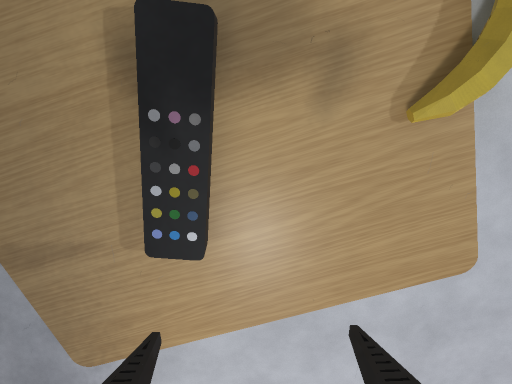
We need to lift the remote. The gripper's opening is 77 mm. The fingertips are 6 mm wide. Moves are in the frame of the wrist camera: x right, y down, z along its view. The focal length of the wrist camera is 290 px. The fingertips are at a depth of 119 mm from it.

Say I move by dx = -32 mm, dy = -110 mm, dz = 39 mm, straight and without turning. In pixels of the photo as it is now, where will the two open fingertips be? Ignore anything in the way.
(125, 96) and (267, 93)

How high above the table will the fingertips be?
28 mm

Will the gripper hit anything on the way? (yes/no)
no

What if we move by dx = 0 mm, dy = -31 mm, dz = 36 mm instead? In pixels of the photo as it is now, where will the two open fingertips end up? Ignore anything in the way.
(182, 245) and (327, 241)

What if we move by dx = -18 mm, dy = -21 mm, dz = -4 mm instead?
(112, 287) and (307, 280)

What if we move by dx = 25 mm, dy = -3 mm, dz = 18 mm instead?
(226, 311) and (389, 305)

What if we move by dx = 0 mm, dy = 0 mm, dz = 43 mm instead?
(186, 298) and (324, 293)

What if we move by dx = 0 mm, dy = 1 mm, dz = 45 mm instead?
(187, 298) and (323, 293)

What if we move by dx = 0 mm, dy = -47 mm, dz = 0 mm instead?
(160, 221) and (349, 215)

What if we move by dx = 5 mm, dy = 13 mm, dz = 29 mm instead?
(188, 333) and (340, 328)

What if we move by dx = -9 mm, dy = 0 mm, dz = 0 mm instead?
(137, 336) and (326, 330)
